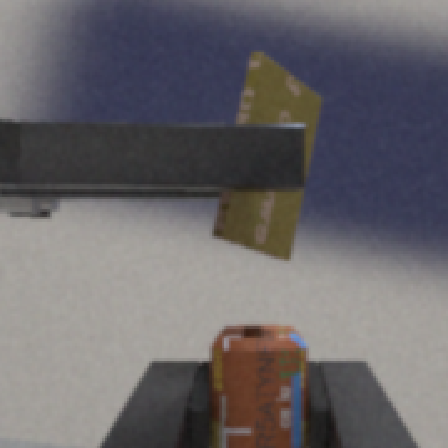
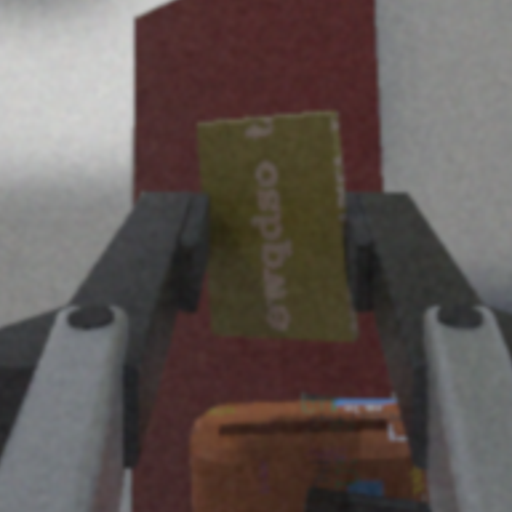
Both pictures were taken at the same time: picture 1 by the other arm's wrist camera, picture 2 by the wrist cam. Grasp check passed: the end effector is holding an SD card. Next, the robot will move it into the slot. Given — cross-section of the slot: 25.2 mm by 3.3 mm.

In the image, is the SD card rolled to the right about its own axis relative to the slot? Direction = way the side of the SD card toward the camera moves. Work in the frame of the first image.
No
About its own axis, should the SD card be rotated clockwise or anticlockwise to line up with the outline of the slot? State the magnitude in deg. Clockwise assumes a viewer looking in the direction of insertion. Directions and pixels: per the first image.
30 degrees anticlockwise
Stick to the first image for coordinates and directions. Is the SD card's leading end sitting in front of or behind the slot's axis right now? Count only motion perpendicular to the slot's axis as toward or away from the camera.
Behind
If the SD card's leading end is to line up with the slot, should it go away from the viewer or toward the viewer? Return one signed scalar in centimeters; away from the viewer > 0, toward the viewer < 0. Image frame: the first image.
-0.28
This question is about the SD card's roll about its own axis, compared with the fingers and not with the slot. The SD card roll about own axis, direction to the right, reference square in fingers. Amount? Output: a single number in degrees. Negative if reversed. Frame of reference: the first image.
-31
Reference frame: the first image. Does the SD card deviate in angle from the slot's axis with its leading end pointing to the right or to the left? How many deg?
12 degrees left
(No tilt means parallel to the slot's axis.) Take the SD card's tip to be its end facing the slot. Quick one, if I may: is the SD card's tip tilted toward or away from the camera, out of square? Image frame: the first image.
Toward
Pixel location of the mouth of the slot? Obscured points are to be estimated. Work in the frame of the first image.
(252, 331)
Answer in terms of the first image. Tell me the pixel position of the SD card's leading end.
(253, 249)
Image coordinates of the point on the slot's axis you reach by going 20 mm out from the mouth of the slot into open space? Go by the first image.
(252, 211)
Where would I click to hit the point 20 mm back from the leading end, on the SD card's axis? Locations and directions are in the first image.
(276, 139)
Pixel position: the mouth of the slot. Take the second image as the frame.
(304, 426)
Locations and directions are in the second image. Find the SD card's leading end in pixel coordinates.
(282, 336)
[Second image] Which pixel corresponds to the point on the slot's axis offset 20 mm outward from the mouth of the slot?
(300, 293)
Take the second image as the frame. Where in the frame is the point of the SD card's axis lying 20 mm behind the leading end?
(271, 197)
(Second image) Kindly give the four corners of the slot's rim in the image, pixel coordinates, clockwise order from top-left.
(219, 423), (387, 418), (390, 430), (218, 435)
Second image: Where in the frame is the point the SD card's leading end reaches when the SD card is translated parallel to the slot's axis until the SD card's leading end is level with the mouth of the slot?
(285, 427)
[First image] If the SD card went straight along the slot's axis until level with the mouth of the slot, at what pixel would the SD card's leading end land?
(253, 330)
